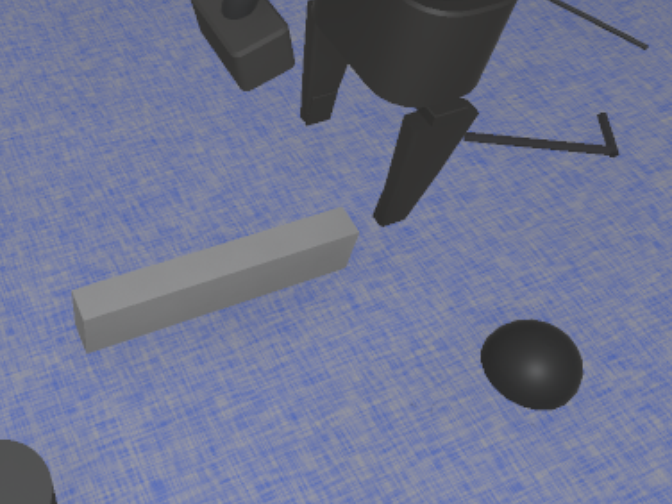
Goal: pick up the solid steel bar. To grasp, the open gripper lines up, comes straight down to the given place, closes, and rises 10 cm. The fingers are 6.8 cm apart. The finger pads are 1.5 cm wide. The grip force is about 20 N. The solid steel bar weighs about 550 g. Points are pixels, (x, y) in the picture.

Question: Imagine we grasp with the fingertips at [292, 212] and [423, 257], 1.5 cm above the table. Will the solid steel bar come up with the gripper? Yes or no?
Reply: No
